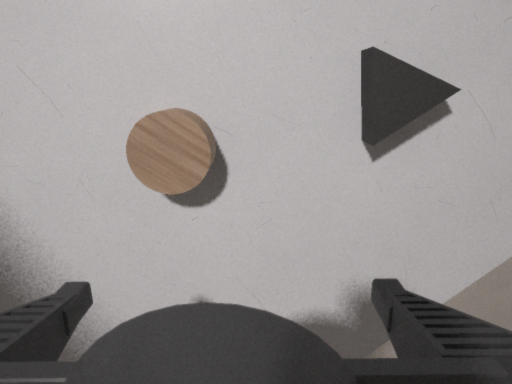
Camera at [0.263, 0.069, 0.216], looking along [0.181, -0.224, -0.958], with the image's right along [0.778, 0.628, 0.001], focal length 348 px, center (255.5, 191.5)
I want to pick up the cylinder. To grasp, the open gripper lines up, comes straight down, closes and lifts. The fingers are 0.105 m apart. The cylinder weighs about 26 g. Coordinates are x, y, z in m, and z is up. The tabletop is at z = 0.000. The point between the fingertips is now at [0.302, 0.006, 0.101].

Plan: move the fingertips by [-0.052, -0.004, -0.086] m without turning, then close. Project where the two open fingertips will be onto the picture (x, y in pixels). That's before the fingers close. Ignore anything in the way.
[78, 167] and [256, 165]

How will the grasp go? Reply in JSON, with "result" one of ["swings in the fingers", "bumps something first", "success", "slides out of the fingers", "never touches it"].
{"result": "success"}
